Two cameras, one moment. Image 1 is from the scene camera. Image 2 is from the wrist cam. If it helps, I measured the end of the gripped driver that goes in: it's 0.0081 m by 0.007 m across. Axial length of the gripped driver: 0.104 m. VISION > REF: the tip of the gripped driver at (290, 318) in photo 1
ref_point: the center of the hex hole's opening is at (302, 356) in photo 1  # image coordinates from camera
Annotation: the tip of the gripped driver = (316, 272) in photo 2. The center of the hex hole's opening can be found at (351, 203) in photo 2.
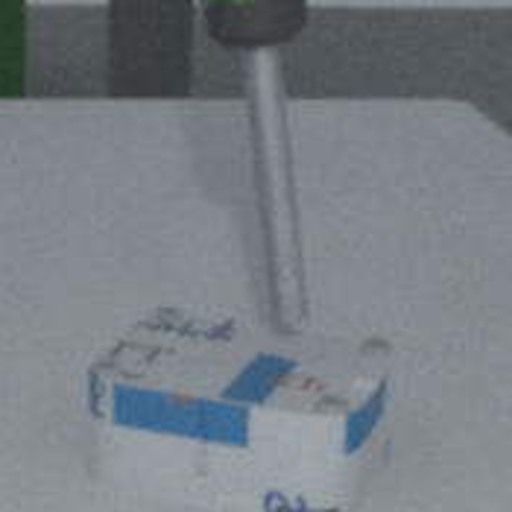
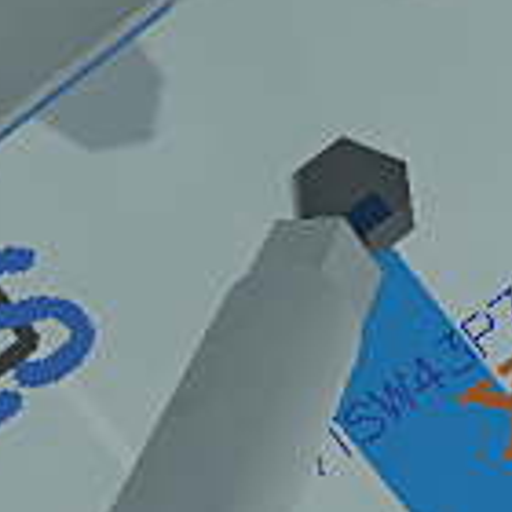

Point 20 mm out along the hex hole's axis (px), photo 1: (307, 270)
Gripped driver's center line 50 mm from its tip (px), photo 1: (265, 96)
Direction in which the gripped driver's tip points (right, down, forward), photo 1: [0.14, 0.96, 0.23]
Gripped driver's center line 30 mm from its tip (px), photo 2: (222, 475)
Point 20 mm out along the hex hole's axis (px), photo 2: (343, 277)
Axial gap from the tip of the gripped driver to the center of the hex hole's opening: 0.9 cm
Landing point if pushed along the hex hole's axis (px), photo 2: (320, 240)
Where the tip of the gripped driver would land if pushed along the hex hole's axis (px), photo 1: (288, 355)

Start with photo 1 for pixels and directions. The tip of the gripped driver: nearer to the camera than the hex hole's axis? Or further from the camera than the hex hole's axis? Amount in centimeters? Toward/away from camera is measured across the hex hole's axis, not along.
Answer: 0.0 cm

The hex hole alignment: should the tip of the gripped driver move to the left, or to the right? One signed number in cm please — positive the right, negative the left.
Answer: 0.3

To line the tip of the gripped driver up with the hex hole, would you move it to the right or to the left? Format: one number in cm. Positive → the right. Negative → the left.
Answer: 0.3

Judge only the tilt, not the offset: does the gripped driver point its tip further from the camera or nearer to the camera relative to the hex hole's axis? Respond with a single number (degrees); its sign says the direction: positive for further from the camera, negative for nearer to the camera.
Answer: -2

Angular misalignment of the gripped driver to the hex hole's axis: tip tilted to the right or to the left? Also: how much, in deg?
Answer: Right, 9°

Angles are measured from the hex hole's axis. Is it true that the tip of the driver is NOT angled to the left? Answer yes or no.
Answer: yes
